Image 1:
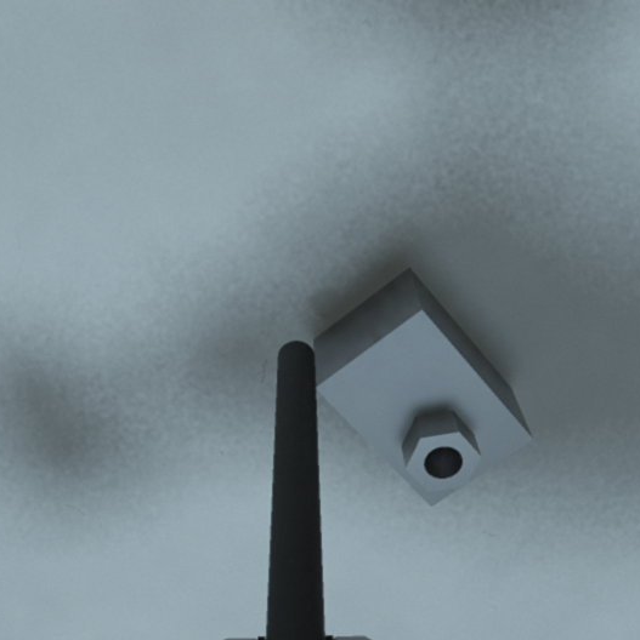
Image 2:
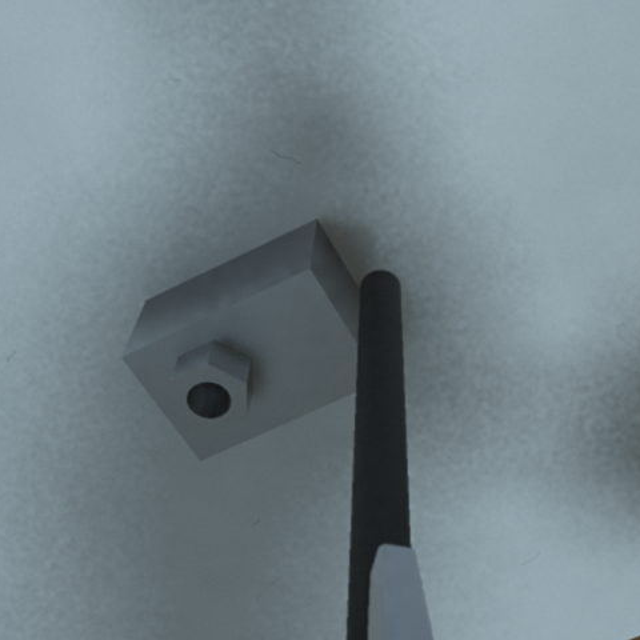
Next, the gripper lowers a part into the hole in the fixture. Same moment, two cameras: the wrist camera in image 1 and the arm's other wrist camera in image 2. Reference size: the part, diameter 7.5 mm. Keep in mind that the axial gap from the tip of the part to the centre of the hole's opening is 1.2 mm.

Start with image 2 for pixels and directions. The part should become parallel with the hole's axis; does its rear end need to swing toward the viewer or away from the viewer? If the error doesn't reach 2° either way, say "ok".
ok

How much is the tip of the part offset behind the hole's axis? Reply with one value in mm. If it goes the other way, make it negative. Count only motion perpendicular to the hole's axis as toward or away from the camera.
-30.6

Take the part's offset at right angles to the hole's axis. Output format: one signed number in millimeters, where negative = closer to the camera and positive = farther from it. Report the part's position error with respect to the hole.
-30.6

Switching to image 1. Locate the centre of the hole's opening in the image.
[443, 462]

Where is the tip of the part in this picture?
[296, 357]

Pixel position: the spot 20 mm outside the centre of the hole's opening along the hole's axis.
[457, 520]

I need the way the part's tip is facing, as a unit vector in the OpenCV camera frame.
[-0.06, -0.45, 0.89]

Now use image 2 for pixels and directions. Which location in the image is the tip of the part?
[380, 288]

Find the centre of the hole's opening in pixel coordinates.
[208, 400]

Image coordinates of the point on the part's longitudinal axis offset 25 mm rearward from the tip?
[380, 360]

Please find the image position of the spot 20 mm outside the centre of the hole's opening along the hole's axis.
[191, 465]

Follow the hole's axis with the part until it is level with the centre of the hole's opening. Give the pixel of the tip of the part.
[380, 285]

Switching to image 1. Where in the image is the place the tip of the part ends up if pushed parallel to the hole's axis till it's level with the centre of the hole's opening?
[296, 354]
